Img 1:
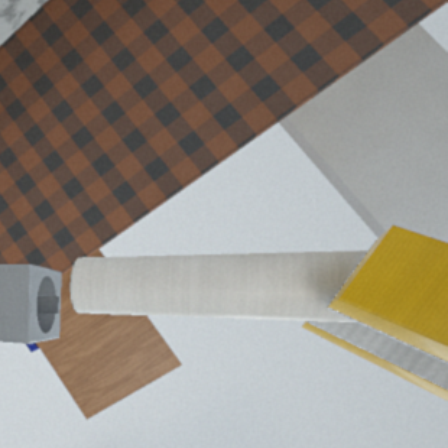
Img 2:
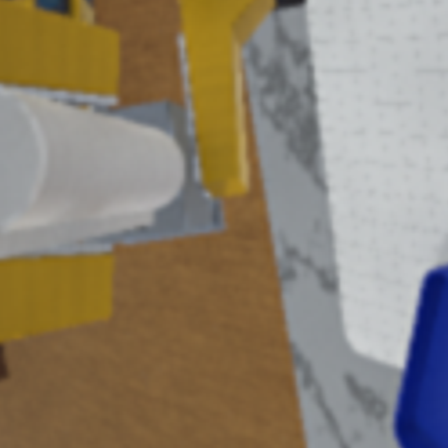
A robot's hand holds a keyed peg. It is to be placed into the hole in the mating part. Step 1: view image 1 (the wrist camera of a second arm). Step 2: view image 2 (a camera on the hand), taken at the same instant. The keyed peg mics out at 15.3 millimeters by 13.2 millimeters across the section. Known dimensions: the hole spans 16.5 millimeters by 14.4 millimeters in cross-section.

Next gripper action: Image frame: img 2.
Twist the keyed peg 10 deg anticlockwise, as seen from its rear end. Shift the keyed peg 5 mm to the left and 1 mm toward the bottom of the picture. Then push it straight in.
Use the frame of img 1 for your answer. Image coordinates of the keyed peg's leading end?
[77, 285]
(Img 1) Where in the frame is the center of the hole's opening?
[47, 304]
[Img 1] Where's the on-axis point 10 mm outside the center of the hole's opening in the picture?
[86, 305]
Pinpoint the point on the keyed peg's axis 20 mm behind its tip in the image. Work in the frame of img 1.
[167, 285]
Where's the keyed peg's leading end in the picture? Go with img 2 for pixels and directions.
[144, 169]
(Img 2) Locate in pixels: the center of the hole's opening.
[125, 174]
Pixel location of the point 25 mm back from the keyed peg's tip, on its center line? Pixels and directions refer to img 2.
[111, 166]
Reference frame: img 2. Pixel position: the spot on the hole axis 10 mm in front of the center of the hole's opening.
[112, 174]
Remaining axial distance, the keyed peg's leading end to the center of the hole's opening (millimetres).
8 mm
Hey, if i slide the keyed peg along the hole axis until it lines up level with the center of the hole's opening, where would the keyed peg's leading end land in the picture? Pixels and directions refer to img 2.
[153, 169]
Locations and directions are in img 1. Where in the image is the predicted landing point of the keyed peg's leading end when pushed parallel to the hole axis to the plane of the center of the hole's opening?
[47, 285]
